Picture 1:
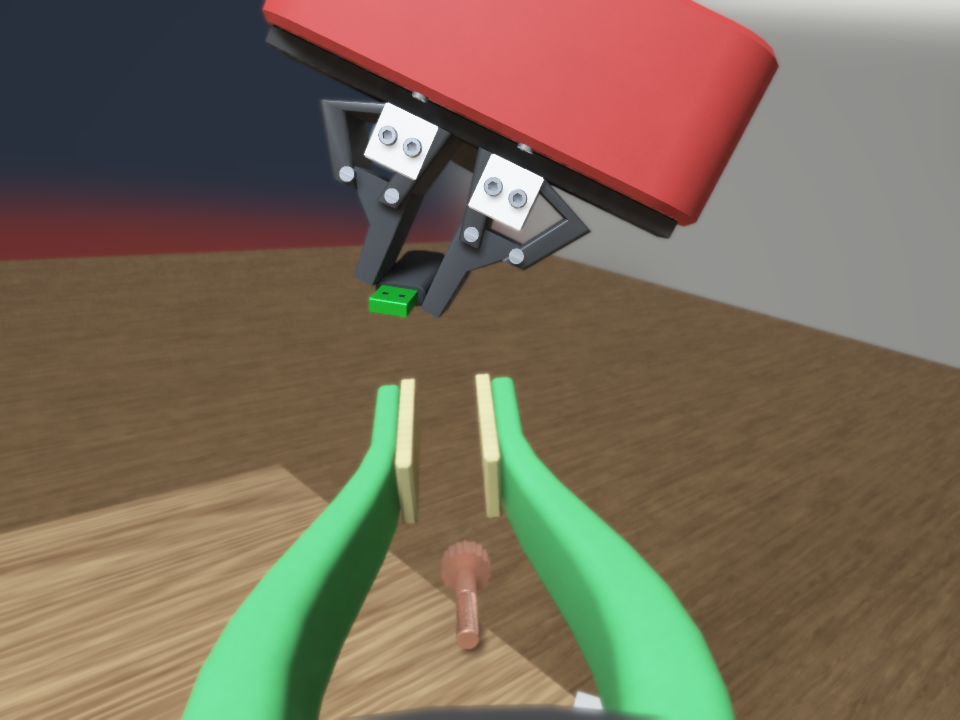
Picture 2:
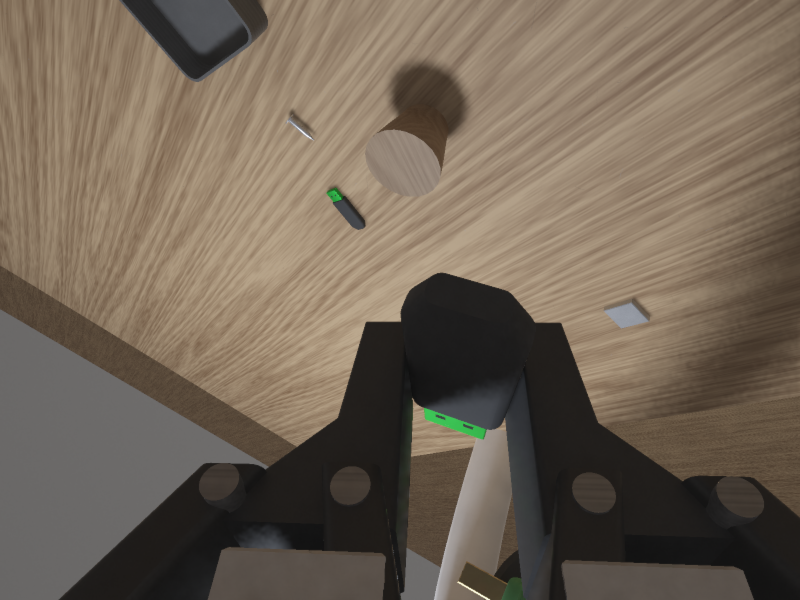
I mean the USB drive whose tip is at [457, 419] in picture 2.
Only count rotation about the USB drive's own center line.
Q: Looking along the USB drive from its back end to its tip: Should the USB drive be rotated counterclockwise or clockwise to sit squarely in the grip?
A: counterclockwise
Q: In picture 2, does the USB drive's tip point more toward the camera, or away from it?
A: away
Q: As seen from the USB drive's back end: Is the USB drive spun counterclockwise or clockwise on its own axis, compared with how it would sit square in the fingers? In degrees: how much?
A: clockwise, 19°
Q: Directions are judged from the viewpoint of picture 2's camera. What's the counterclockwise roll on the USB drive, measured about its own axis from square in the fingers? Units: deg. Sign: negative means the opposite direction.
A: -19
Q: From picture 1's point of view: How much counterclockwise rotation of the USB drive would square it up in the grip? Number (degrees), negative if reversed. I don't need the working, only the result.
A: -19
